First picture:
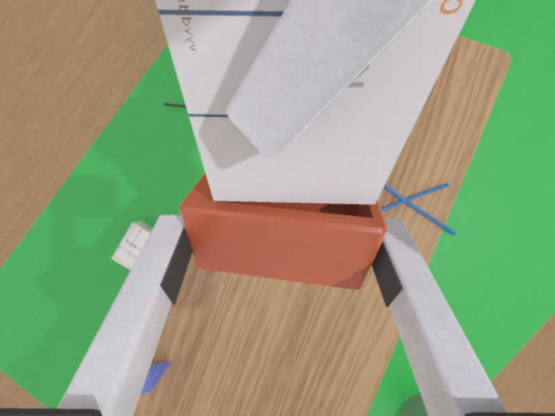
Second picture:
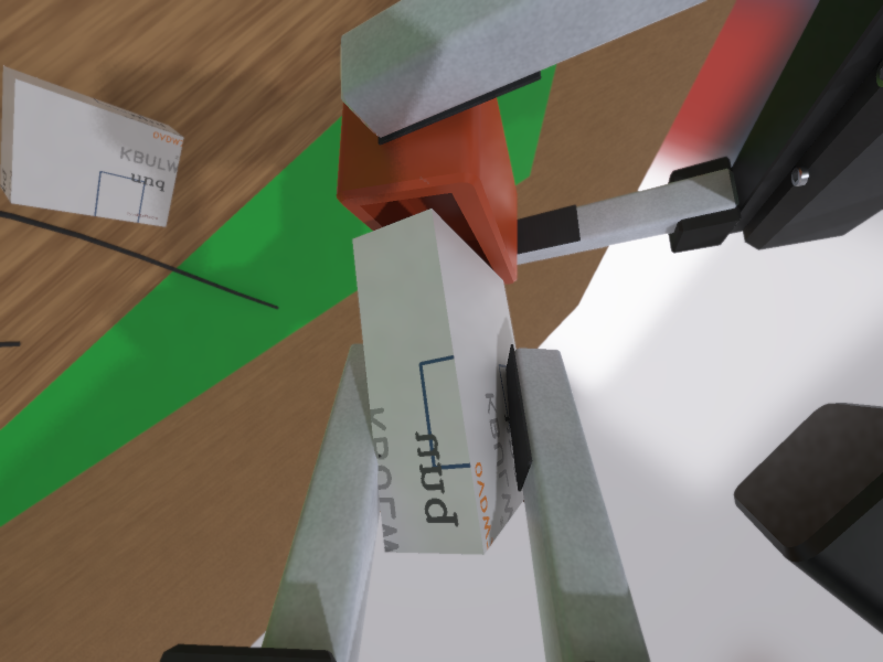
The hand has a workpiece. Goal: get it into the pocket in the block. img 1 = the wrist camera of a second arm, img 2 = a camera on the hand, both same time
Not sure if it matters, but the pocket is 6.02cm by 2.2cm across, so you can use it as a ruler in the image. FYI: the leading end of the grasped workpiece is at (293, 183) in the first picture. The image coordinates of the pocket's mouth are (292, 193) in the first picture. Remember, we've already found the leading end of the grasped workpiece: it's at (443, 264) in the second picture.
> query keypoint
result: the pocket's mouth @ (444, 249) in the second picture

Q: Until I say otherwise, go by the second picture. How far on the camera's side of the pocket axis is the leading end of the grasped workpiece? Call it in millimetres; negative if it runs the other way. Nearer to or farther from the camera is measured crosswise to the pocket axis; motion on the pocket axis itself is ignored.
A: 0

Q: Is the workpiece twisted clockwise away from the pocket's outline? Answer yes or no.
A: No

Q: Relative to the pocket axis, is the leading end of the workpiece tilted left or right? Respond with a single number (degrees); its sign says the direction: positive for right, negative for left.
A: -10

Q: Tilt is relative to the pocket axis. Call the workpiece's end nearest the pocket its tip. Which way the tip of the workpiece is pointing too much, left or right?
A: It points too much to the left.

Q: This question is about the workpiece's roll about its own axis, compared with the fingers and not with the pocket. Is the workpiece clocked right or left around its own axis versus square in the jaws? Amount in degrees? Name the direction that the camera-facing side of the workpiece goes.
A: 24° left

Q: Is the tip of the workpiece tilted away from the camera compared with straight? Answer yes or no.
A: yes

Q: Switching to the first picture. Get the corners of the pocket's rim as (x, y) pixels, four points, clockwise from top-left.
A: (229, 173), (363, 185), (373, 218), (211, 201)

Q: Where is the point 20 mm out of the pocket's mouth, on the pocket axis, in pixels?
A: (296, 146)

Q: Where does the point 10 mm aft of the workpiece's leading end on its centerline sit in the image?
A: (295, 162)

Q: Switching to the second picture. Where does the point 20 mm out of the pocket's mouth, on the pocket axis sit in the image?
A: (442, 315)

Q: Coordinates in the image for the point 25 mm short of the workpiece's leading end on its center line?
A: (456, 346)

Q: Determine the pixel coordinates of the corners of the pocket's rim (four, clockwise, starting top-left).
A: (359, 205), (451, 192), (497, 276), (440, 280)

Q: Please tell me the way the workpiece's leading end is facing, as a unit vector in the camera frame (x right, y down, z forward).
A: [-0.14, -0.97, 0.19]

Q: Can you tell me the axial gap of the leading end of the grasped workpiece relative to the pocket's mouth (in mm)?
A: 5

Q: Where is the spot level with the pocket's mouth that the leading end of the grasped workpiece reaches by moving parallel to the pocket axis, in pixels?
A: (444, 249)

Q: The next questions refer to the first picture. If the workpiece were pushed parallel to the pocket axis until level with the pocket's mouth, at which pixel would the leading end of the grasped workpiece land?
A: (292, 193)
